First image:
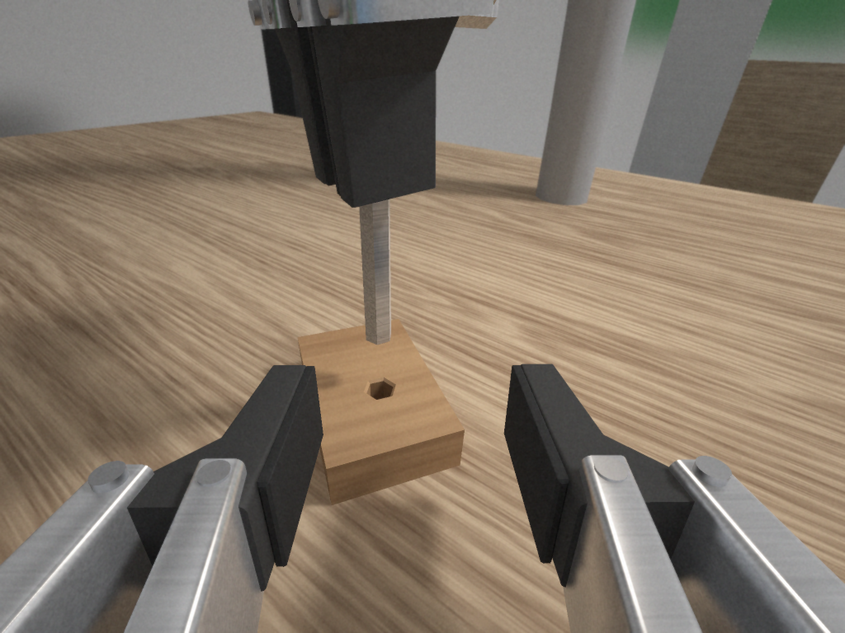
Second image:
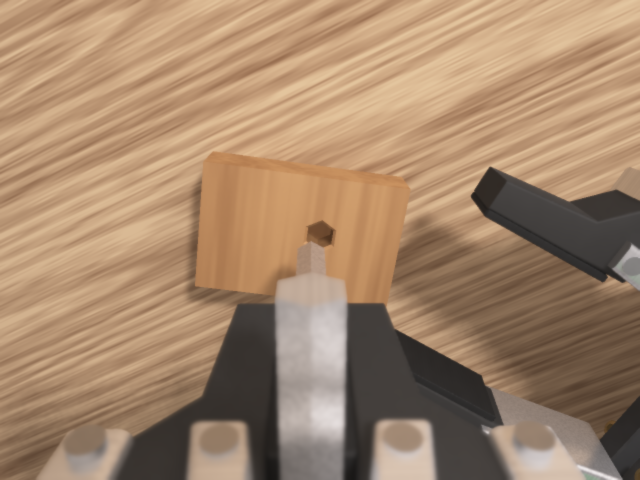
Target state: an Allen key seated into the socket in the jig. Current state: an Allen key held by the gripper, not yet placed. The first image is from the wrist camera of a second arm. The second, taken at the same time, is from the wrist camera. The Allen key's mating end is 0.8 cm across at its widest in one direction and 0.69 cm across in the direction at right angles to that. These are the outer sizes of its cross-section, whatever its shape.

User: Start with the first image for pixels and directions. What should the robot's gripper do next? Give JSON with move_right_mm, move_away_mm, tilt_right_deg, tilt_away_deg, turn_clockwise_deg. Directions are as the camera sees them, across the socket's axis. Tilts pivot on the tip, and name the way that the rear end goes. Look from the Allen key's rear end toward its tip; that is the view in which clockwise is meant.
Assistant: {"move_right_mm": -0.1, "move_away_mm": -2.9, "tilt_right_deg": 0, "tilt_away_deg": 0, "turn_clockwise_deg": 8}
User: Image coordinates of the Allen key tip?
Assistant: [378, 338]
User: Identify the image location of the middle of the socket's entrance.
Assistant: [379, 388]
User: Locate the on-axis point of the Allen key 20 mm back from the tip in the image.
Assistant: [376, 277]
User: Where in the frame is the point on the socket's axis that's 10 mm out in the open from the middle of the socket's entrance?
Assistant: [379, 363]
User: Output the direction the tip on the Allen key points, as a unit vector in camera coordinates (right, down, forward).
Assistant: [-0.03, 0.84, 0.54]
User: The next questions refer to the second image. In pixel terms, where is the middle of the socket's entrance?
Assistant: [319, 236]
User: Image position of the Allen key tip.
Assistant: [311, 254]
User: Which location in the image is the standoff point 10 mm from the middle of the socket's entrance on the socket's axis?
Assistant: [320, 249]
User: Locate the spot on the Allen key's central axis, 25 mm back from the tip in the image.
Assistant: [311, 297]
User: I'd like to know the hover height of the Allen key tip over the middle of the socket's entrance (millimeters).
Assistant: 17.3
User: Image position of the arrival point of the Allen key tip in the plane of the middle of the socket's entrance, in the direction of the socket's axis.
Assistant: [311, 233]
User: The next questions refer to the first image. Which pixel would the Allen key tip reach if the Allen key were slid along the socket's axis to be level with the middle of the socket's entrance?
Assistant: [380, 382]
